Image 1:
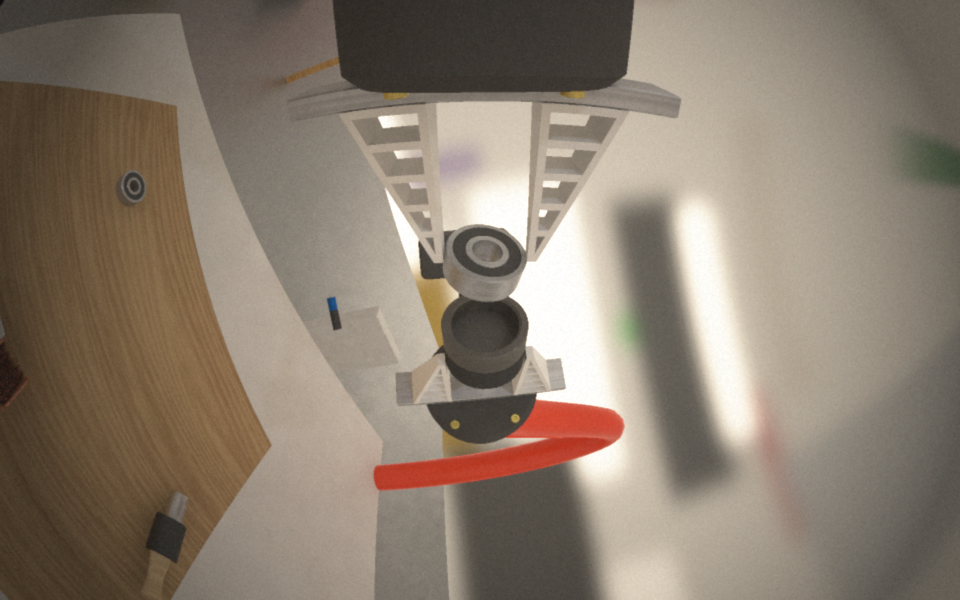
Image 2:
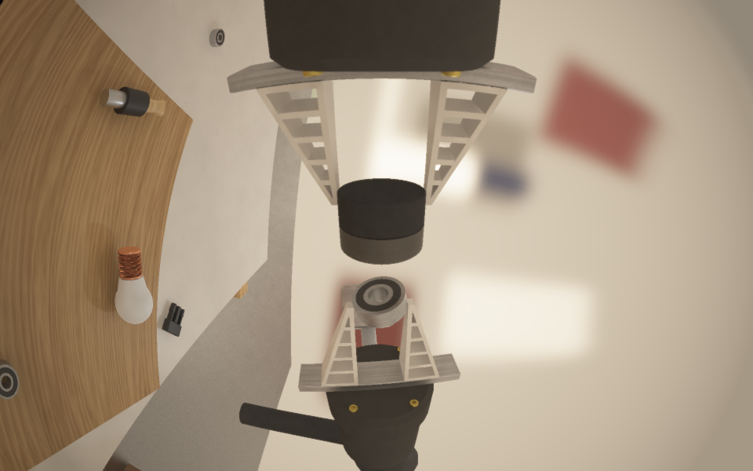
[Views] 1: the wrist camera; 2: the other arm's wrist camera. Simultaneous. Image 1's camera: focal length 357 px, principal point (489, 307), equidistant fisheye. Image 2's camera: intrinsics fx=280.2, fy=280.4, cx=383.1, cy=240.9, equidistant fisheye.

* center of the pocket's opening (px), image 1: (485, 321)
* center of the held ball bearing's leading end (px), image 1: (481, 270)
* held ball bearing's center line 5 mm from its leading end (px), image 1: (484, 260)
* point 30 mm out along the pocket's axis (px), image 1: (486, 263)
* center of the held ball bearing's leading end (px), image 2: (378, 294)
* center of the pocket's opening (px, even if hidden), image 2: (381, 243)
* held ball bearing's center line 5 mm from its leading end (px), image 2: (380, 301)
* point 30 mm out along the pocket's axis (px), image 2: (381, 298)
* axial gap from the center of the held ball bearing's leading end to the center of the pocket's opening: 27.8 mm
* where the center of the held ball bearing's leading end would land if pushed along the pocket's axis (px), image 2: (377, 242)
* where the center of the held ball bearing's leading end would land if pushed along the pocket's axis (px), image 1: (481, 323)
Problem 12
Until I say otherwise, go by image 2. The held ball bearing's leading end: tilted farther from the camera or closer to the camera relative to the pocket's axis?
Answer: closer
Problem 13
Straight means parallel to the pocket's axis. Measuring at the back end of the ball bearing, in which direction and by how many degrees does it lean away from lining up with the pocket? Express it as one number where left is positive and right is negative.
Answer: -10°
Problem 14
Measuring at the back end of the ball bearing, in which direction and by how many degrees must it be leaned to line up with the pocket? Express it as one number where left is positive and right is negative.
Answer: +10°
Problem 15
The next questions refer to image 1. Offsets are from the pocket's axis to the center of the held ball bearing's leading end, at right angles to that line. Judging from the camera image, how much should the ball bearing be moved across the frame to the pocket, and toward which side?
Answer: 1.5 mm toward the right
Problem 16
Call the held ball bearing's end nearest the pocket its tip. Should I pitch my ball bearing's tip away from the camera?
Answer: No.
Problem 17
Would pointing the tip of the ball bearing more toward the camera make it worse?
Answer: No
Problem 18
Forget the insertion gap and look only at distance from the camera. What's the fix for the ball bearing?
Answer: Move it away from the camera.
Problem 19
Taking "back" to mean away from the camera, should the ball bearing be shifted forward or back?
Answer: back
